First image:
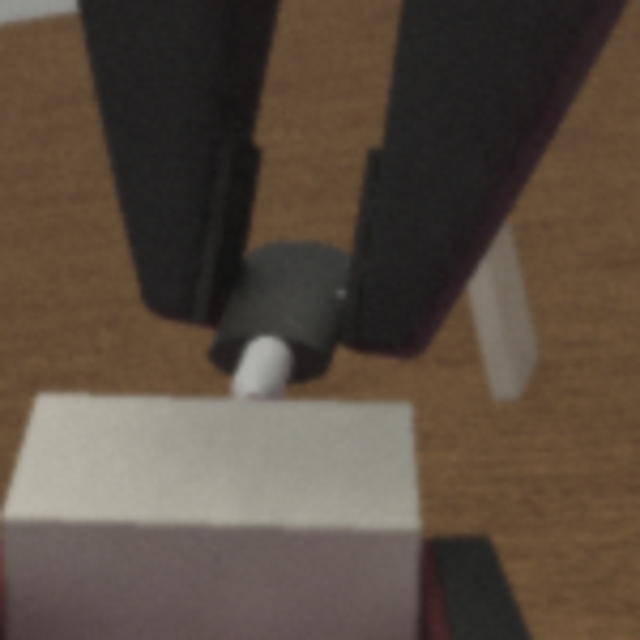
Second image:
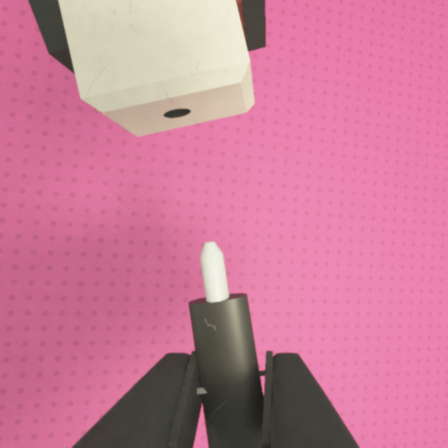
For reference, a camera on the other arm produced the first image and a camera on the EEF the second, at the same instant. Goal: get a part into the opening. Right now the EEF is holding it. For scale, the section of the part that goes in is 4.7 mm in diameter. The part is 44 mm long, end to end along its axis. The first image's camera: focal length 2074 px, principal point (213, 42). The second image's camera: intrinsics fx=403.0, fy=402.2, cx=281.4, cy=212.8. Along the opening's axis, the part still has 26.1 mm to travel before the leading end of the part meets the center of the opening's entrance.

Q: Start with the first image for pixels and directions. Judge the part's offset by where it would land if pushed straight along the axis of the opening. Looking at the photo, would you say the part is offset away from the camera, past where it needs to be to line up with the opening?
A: Yes
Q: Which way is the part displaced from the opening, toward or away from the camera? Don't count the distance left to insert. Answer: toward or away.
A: away
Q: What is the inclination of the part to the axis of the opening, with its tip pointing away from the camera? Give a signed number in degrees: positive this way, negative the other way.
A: -6
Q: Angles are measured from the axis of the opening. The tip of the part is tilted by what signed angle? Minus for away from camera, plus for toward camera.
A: +6°
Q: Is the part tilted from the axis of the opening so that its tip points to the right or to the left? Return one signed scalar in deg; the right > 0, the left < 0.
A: -6
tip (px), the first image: (252, 402)
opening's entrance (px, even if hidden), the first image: (239, 512)
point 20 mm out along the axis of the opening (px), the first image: (248, 397)
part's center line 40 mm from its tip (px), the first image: (299, 276)
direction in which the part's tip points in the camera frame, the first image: [-0.15, 0.18, -0.97]
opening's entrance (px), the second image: (177, 113)
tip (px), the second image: (209, 242)
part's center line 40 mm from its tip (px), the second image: (237, 427)
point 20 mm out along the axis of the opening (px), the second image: (200, 212)
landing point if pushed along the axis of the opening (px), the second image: (180, 118)
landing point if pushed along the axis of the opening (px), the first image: (240, 552)
